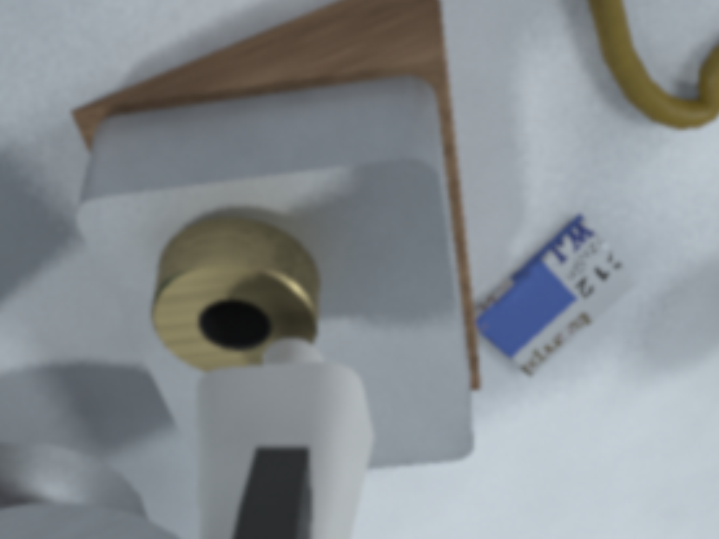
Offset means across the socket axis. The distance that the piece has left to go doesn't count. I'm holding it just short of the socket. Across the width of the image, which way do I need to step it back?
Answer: To the left.
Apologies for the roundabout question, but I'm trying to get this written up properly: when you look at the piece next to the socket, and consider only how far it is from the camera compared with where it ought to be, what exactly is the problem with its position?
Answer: It's too far from the camera
